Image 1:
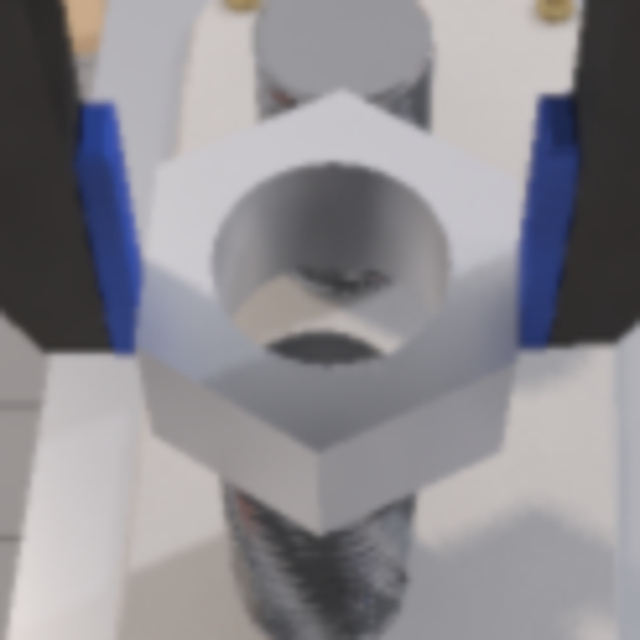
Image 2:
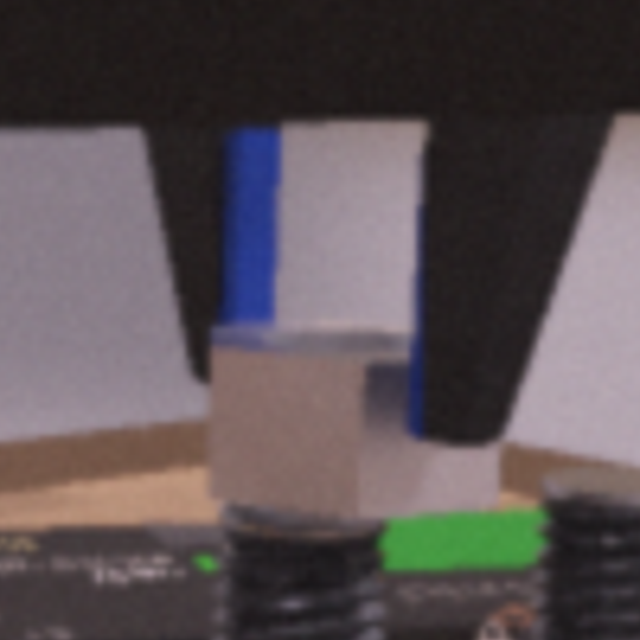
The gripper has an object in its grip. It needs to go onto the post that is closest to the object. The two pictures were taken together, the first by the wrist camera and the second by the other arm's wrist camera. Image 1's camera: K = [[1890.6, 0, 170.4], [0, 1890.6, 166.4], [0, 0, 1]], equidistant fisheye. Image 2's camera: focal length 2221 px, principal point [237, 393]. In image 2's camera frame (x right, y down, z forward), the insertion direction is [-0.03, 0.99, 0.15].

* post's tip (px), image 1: [317, 416]
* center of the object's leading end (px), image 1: [332, 357]
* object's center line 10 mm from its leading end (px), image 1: [331, 287]
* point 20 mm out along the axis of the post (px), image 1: [313, 274]
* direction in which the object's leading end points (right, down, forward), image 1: [0.08, 0.57, 0.81]
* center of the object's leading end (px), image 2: [347, 488]
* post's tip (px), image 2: [303, 508]
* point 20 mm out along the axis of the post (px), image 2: [311, 289]
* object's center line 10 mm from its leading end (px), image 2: [351, 379]
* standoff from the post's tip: 1.8 mm
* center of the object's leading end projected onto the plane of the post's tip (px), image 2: [346, 507]
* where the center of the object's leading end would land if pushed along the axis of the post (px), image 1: [332, 368]
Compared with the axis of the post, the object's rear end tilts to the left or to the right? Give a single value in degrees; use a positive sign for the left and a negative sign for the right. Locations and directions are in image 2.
0
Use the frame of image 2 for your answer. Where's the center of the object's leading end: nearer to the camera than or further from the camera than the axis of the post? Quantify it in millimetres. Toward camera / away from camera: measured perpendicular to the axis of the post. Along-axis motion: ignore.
further, 1.5 mm
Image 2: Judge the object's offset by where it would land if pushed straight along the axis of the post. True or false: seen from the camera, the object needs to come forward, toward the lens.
True
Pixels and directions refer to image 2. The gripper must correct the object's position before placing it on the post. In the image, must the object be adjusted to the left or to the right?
To the left
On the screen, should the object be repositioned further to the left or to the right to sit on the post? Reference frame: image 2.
It should be repositioned further to the left.
